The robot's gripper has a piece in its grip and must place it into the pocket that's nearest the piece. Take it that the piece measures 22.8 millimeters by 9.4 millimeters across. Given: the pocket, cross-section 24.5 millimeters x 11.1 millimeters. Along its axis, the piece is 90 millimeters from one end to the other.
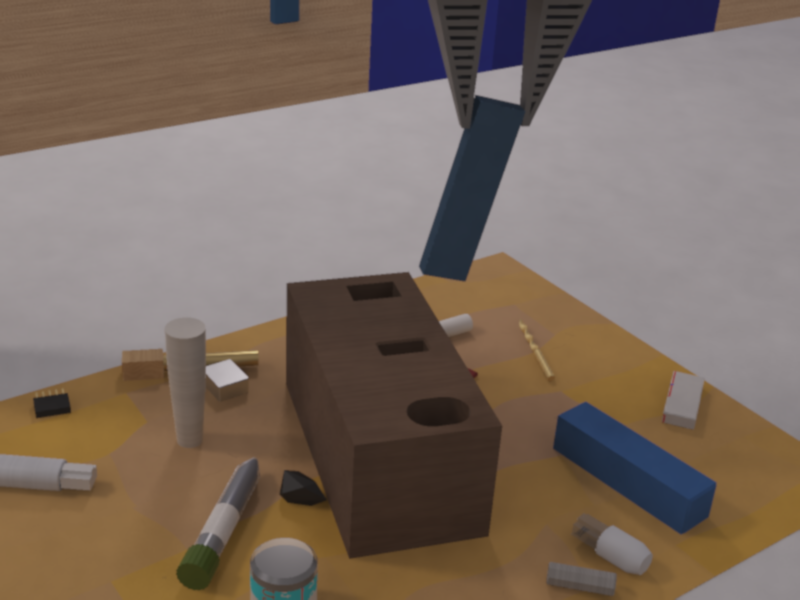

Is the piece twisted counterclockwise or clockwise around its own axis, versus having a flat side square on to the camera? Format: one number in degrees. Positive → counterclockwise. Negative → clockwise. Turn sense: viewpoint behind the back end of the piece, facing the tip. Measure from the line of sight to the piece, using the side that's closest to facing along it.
+23

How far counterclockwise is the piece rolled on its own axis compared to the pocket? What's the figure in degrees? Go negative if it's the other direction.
-4

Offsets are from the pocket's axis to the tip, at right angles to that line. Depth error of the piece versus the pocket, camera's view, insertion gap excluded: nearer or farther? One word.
farther

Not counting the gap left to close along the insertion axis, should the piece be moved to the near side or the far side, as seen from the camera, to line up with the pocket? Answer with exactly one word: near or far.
near

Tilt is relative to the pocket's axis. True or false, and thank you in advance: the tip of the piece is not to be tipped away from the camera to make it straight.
False

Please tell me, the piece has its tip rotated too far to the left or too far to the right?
Too far to the left.

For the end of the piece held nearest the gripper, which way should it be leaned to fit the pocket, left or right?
left

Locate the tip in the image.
(442, 273)

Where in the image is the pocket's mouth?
(403, 346)

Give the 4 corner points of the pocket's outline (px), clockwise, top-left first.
(377, 343), (423, 338), (430, 349), (383, 354)

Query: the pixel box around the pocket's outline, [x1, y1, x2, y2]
[377, 338, 430, 354]

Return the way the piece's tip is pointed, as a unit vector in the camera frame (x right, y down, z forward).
[-0.28, 0.86, 0.42]

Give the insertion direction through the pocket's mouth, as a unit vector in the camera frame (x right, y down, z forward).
[-0.06, 0.86, 0.50]

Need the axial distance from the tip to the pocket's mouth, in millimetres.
39.2 mm

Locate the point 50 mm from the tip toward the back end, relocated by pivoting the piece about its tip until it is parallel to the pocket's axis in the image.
(450, 180)

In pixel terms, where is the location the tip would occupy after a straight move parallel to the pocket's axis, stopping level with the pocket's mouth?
(436, 341)
